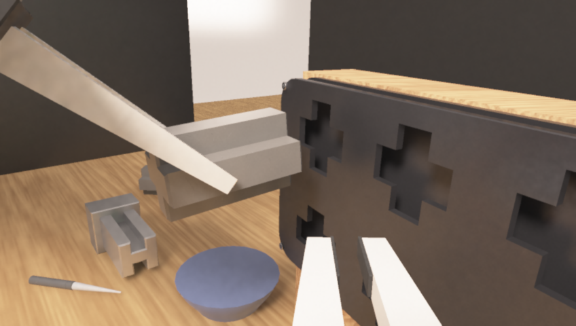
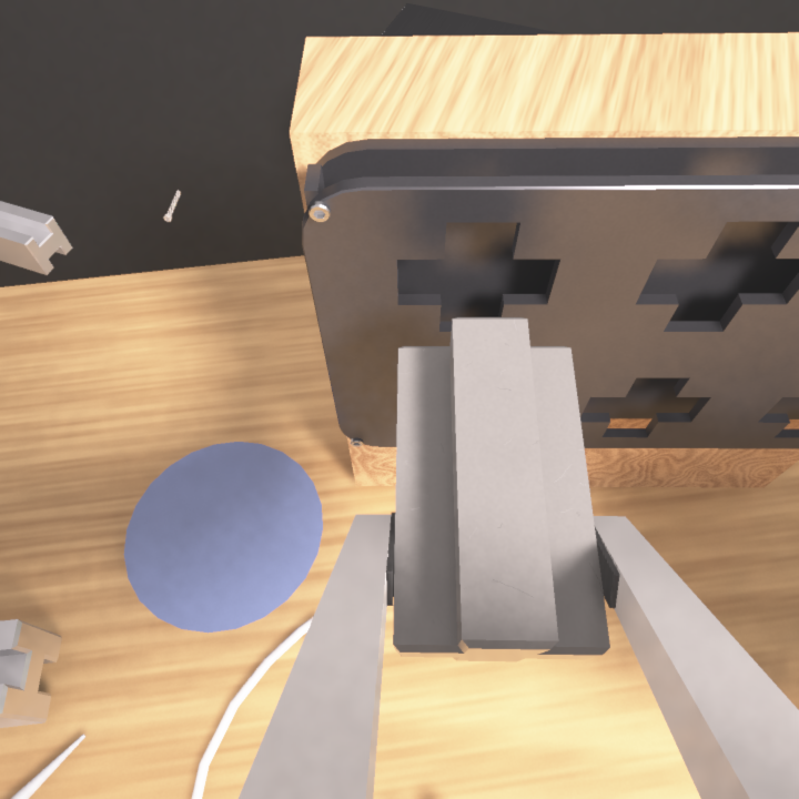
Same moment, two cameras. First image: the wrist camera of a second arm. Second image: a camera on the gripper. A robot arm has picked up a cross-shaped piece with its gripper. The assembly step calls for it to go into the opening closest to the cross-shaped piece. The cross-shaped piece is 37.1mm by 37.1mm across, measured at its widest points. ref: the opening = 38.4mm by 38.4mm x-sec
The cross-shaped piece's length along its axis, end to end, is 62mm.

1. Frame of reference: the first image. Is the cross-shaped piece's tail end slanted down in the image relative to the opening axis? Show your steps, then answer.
Tip at (282,146)
50 mm back along its center line: (183,170)
If it were straight, that would be at (182,161)
The difference has a component of 9.7 px down in the image
At about 2.3 px/mm, that's 9.7 / 2.3 = 4.2 mm
Its tail end leans asin(4.2 / 50) = 5° that way, so its tip points up in the image
Final answer: Yes
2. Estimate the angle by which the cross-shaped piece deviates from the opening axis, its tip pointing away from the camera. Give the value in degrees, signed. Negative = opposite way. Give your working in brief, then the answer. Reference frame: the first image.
If it were straight, the cross-shaped piece would be seen about 61° from end-on
It's seen about 63° from end-on
Its tail end leans 63 - 61 = 2° away from the camera, so its tip points towards the camera
Final answer: -2
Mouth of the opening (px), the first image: (319,138)
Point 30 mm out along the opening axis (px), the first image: (269,145)
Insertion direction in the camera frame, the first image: [0.85, -0.15, 0.50]
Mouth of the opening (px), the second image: (475,283)
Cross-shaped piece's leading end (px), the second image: (480,360)
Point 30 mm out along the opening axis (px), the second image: (483,385)
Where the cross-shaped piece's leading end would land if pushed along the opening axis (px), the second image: (475,286)
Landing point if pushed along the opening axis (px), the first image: (319,140)
